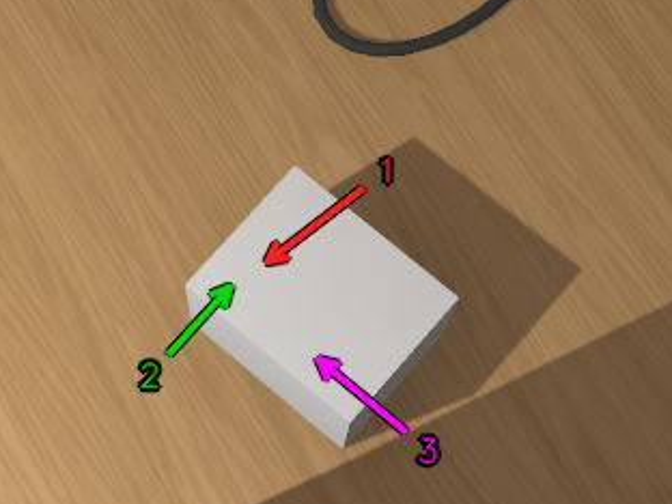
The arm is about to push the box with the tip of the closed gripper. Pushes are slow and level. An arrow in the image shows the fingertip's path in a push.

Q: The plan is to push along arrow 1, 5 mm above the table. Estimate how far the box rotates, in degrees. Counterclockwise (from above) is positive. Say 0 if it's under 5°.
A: 32
